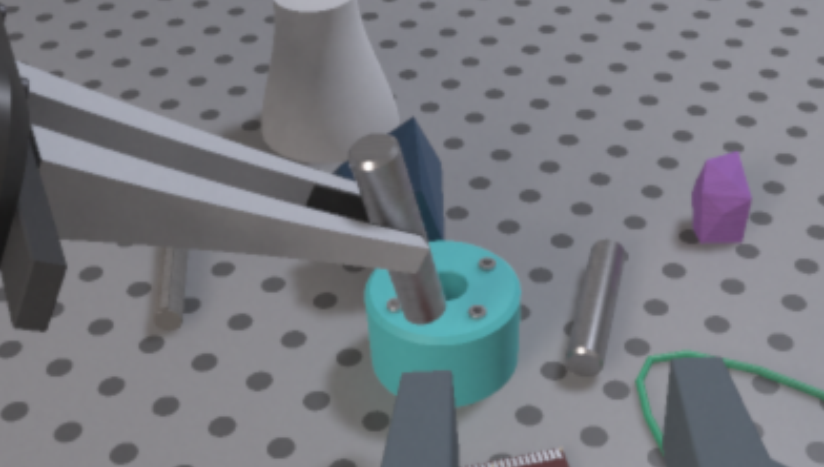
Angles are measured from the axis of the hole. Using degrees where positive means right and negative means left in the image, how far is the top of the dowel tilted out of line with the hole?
-10°
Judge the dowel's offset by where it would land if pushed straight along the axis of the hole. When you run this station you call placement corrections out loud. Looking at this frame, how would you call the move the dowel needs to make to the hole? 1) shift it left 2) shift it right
2
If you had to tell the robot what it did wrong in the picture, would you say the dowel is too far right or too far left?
I'd say it's too far left.
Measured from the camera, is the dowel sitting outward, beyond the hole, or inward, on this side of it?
Inward
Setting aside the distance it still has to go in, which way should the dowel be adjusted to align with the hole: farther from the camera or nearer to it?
Farther
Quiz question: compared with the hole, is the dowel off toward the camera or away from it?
Toward it
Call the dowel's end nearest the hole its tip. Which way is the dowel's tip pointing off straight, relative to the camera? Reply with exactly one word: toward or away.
away
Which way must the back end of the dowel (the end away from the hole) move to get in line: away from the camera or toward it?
Away from the camera
